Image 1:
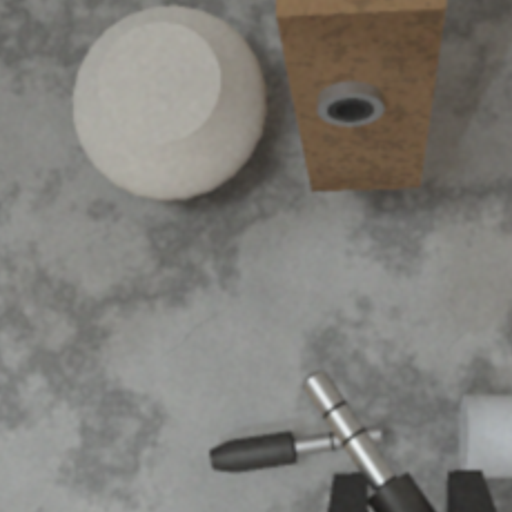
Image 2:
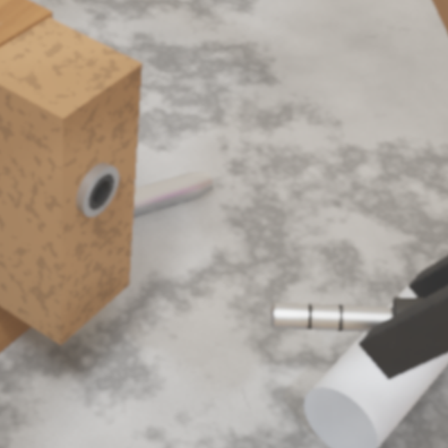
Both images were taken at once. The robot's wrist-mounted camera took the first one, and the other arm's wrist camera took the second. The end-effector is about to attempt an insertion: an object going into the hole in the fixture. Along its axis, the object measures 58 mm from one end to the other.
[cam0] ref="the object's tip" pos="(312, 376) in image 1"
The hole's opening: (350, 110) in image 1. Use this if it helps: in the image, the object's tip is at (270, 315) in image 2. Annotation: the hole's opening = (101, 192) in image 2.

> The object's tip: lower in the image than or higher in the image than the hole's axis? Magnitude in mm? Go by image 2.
6.0 mm lower
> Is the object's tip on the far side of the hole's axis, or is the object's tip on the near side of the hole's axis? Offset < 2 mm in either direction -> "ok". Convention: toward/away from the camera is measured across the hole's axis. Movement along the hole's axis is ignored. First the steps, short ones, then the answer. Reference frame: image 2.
Image 2: tip at (270, 315), hole at (101, 192)
Image 1: tip at (312, 376), hole at (350, 110)
Let g be the gap along the axis, d the offset away from image 2's camera, and s the offset downward in image 2
s ≈ 6.0 mm
In image 2 it looks 51.0 mm out along the axis: 0.89 g + 0.46 d = 51.0
In image 1 it looks -9.9 mm across the axis (right is positive): 0.67 d - 0.74 s = -9.9
Solving: g = 61.5 mm, d = -8.1 mm
Answer: near side
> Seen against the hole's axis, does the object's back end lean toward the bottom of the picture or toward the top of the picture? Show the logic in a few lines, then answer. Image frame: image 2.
Tip at (270, 315)
20 mm back along its center line: (352, 318)
If it were straight, that would be at (340, 355)
The difference has a component of 38.2 px toward the top of the picture
At about 4.16 px/mm, that's 38.2 / 4.16 = 9.2 mm
Its back end leans asin(9.2 / 20) = 27° that way, so its tip points toward the bottom of the picture
Answer: up
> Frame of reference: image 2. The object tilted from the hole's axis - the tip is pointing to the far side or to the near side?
near side
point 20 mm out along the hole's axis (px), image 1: (352, 195)
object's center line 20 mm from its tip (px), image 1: (361, 449)
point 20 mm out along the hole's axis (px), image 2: (159, 224)
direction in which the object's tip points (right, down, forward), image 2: [-1.00, -0.03, 0.06]
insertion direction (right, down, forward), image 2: [-0.80, -0.41, 0.44]
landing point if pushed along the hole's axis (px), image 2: (78, 204)
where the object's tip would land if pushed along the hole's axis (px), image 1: (307, 107)
